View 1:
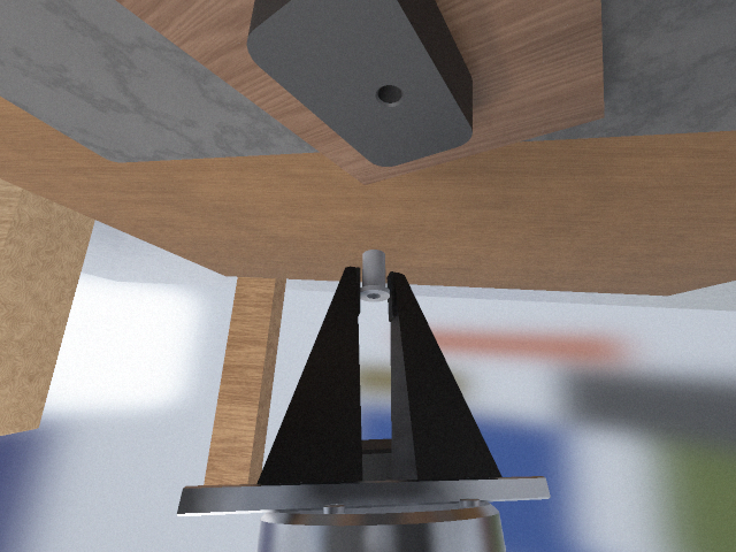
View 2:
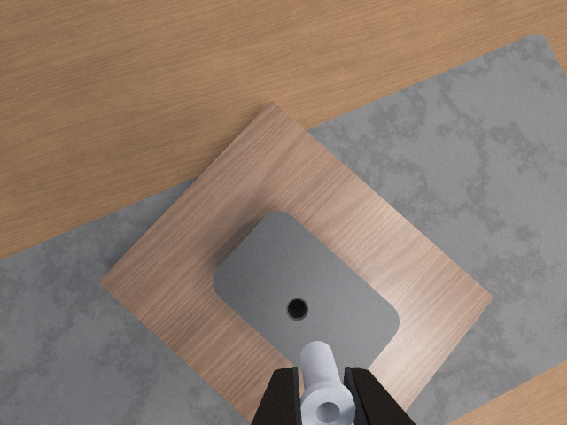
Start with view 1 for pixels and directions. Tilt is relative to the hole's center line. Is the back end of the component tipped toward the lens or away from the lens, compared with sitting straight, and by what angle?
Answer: Toward the lens, 13°
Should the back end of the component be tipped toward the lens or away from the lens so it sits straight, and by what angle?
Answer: Away from the lens, 13°
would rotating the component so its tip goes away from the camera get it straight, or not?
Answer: no
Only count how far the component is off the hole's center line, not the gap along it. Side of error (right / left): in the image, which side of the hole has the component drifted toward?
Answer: Left
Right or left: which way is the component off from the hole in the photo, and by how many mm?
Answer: Left, 2 mm
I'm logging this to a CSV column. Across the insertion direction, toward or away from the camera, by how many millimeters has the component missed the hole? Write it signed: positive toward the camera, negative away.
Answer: -7
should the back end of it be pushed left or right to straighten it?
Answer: left
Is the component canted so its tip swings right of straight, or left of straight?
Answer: Left
